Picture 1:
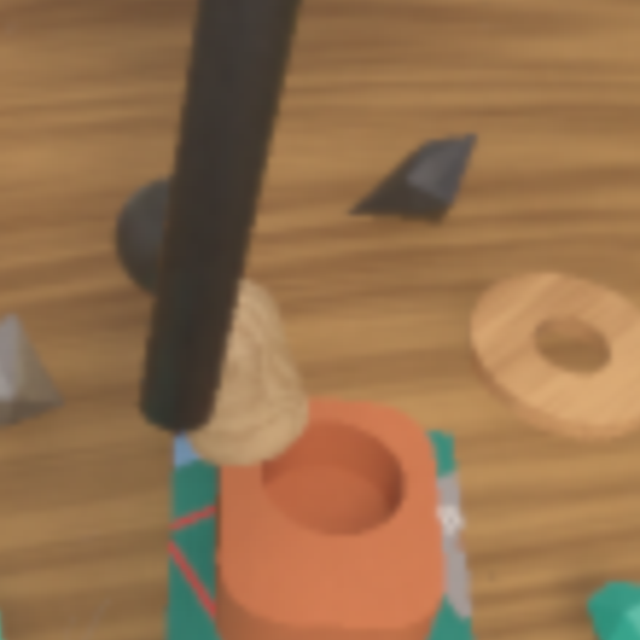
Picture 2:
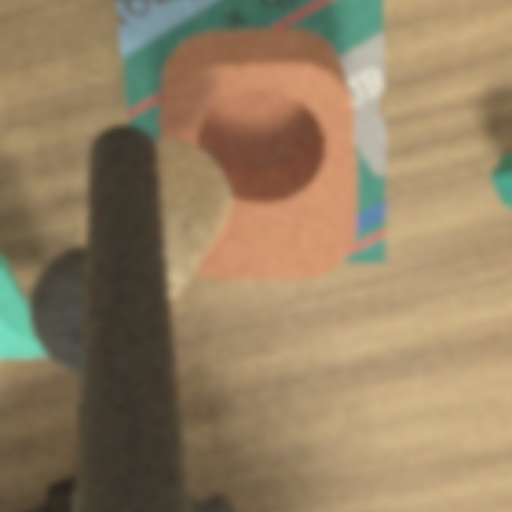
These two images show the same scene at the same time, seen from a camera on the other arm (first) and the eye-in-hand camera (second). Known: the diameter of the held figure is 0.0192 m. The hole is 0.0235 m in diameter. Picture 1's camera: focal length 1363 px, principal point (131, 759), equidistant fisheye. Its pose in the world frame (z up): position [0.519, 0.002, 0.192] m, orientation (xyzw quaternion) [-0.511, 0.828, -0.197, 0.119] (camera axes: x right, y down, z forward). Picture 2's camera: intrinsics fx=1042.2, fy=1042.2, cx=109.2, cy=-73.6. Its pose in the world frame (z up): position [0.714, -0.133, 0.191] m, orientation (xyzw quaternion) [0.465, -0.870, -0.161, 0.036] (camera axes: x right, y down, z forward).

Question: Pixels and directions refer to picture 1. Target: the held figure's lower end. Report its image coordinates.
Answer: (248, 422)
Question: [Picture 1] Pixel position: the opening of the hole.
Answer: (333, 476)
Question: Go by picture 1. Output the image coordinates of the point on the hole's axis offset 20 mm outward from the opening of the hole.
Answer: (350, 393)
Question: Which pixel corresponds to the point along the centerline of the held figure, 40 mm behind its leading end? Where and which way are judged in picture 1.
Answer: (169, 217)
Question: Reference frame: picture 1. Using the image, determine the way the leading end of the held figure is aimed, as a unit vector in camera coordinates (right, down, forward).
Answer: [0.32, 0.51, 0.80]
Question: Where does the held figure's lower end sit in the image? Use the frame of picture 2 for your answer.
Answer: (179, 189)
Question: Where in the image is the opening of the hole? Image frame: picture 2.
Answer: (260, 147)
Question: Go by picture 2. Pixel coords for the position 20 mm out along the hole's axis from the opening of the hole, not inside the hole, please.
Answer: (266, 210)
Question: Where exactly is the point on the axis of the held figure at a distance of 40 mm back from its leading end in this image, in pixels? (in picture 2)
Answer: (77, 322)
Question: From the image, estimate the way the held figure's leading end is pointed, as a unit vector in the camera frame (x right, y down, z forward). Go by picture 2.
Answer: [0.41, -0.24, 0.88]
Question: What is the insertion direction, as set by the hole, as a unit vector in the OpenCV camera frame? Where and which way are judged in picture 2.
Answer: [0.09, -0.31, 0.95]
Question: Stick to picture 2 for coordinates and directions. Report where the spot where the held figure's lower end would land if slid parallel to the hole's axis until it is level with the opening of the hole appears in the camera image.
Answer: (180, 152)
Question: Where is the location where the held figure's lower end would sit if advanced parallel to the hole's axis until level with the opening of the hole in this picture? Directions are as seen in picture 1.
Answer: (242, 473)
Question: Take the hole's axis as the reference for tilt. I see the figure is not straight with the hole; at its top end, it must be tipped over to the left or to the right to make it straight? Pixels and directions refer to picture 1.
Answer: It must be tipped to the right.
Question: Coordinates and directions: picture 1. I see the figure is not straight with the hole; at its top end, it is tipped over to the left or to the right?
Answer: It is tipped to the left.
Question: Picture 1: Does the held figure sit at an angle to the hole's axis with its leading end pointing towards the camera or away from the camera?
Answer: towards
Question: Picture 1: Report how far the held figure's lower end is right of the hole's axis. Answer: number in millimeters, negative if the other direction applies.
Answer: -14.4
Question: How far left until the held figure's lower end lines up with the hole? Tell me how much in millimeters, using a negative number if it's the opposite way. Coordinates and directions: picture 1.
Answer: -14.4
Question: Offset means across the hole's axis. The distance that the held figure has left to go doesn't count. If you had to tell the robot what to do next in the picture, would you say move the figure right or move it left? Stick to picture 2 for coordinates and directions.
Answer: I'd say move it right.
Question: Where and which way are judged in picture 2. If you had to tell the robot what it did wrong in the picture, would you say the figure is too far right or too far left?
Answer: I'd say it's too far left.
